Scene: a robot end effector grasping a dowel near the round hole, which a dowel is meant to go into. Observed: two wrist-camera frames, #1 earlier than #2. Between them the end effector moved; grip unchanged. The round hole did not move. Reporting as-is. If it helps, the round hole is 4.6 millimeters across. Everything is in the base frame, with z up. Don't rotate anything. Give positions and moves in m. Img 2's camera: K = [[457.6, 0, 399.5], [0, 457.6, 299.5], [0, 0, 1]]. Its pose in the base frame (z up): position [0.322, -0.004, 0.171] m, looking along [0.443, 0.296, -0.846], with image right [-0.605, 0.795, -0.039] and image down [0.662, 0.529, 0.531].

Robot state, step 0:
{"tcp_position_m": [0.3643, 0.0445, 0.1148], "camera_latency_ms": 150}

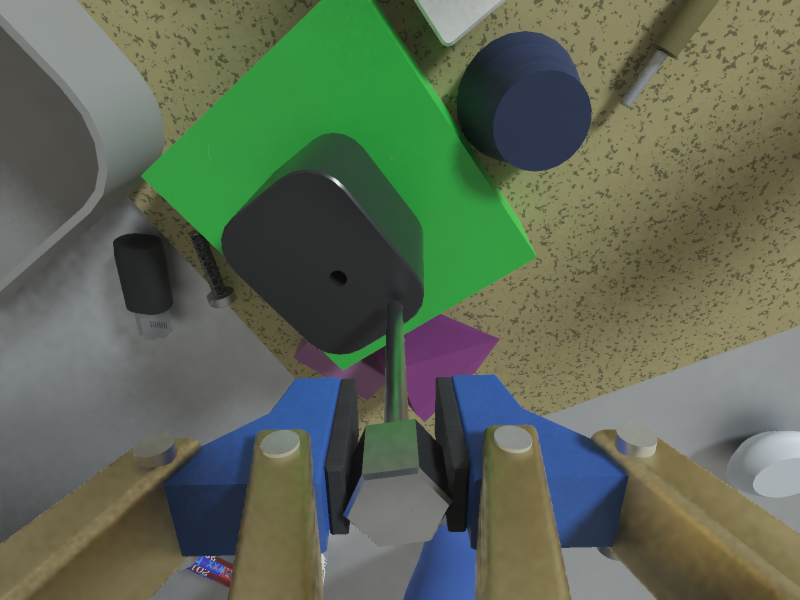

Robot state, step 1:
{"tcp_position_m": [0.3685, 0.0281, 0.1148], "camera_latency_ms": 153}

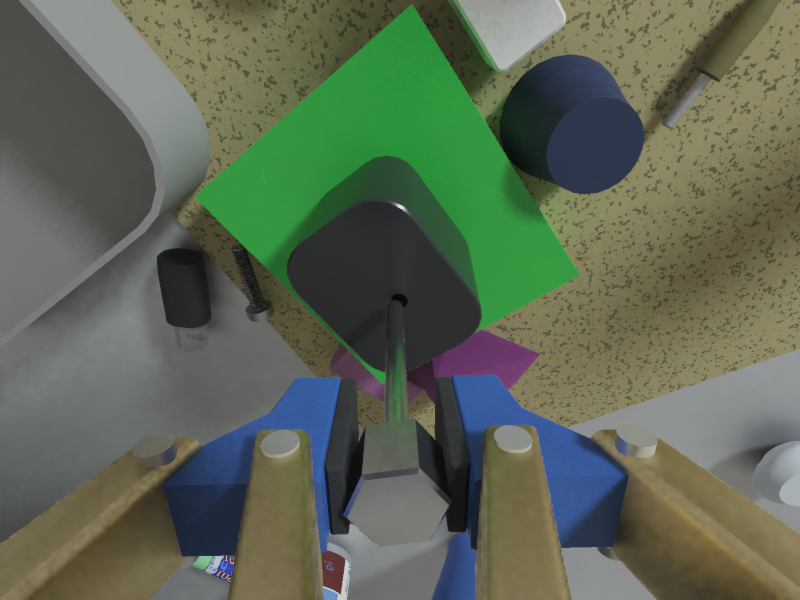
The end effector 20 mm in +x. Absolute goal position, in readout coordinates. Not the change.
[0.3885, 0.0281, 0.1148]

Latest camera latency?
153 ms
